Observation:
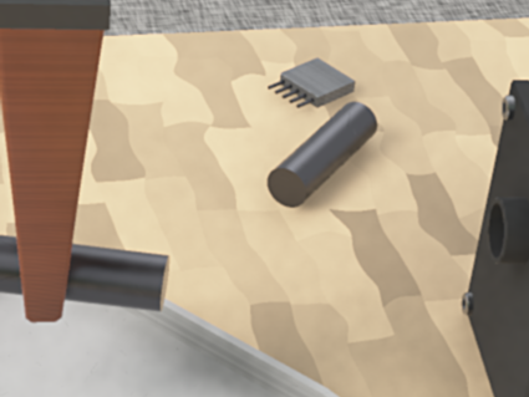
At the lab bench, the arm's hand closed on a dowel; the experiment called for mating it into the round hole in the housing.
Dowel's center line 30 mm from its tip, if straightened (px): [36, 284]

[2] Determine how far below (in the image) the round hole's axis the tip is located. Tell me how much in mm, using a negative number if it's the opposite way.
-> 13.0

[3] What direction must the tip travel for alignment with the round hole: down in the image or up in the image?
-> Up
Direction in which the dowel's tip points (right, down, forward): [0.99, 0.13, 0.10]

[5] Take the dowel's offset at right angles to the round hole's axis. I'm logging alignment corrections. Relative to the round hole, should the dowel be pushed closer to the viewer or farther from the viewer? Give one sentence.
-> It should be pushed farther from the viewer.
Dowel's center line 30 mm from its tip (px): [39, 268]
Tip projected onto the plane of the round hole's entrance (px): [500, 281]

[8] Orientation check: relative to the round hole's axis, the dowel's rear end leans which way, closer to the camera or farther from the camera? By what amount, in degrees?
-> Farther, 10°

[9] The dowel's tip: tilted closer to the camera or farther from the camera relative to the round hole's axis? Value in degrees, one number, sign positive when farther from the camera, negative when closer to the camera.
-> -10
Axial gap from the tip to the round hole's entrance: 84.4 mm
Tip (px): [165, 283]
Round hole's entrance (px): [496, 230]
